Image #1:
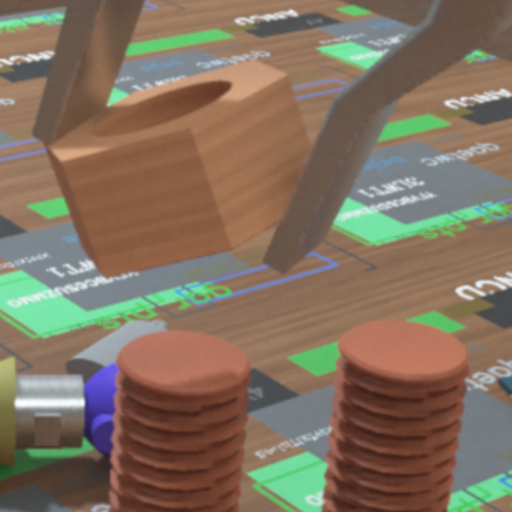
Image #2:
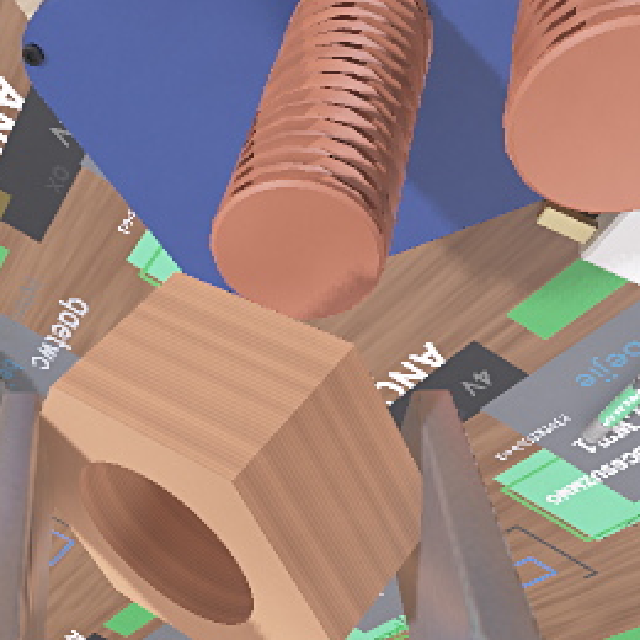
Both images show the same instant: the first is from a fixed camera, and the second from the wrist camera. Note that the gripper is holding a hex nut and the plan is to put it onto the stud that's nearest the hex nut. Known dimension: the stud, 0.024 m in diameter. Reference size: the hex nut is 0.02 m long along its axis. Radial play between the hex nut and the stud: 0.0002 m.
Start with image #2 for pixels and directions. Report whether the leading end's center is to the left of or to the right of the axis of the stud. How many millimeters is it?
3 mm right
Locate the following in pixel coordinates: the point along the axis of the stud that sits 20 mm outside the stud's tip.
(263, 363)
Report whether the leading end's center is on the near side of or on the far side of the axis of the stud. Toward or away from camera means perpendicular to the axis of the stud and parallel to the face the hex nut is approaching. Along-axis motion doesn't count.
far side
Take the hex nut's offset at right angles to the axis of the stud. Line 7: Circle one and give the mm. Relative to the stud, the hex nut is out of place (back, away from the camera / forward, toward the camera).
Back, away from the camera, 3 mm
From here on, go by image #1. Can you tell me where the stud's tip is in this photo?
(184, 358)
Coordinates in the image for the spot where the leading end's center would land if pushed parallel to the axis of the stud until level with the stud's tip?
(191, 368)
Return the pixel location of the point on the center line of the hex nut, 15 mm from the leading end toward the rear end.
(172, 138)
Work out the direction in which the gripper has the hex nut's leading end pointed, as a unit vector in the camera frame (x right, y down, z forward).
[0.33, 0.91, 0.27]
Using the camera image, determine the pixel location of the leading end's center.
(201, 222)
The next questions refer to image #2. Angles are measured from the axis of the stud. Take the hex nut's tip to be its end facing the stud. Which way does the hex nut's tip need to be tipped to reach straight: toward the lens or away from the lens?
Away from the lens, by 6°.
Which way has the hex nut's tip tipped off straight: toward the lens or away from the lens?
Toward the lens, by 6°.
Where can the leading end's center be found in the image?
(270, 427)
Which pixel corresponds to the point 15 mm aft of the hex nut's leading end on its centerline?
(192, 512)
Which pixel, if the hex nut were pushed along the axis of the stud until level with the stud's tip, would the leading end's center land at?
(311, 277)
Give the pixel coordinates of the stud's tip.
(295, 257)
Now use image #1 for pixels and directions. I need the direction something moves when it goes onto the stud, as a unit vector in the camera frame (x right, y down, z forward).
[-0.05, 0.91, 0.40]
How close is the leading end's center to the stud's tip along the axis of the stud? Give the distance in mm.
27 mm
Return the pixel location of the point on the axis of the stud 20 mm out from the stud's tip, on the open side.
(191, 252)
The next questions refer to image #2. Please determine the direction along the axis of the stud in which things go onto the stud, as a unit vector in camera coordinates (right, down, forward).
[0.28, -0.77, 0.57]
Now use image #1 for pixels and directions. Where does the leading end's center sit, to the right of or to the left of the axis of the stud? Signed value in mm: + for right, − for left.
+1
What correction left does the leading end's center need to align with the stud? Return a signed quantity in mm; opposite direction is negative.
+1
